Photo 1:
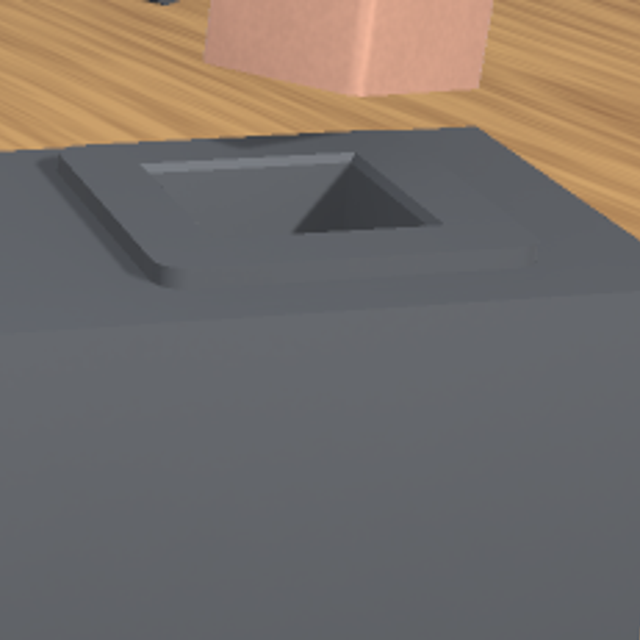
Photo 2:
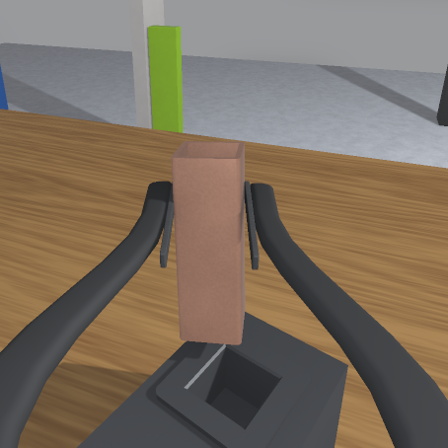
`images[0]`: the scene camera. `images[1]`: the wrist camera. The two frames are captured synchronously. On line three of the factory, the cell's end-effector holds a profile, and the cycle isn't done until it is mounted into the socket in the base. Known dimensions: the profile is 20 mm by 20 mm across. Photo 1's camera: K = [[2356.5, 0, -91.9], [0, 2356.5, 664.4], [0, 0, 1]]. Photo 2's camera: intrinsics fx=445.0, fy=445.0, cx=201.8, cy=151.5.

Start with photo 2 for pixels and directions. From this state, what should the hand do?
Swing the profile's back end 8° toward the viewer, pivoting on its bottom. Twist it 29° clockwise, as seen from its back end. Move the profile 6.9 mm to the right and 17.4 mm toward the viewer. Then push it straight in.
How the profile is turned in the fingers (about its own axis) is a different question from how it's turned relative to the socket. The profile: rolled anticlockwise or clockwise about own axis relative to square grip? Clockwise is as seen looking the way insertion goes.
clockwise
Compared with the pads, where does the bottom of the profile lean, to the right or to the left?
right
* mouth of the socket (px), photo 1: (287, 193)
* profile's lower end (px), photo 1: (340, 74)
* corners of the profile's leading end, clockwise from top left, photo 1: (196, 61), (326, 55), (484, 88), (355, 97)
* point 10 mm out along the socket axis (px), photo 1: (297, 86)
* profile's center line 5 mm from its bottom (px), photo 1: (348, 22)
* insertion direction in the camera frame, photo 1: [-0.01, 0.87, 0.49]
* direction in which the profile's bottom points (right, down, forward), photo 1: [-0.08, 0.92, 0.38]
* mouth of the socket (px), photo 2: (234, 382)
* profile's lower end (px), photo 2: (213, 323)
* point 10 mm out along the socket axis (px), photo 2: (234, 358)
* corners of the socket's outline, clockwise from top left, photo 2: (225, 345), (279, 376), (244, 426), (187, 387)
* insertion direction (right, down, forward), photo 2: [0.00, 0.92, 0.39]
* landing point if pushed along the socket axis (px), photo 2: (213, 337)
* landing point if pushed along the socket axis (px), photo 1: (333, 138)
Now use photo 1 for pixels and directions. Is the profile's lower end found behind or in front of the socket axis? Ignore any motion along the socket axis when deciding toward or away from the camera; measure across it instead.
behind
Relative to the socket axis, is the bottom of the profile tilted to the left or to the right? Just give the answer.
left
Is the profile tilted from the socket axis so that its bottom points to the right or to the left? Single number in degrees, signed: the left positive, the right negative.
3
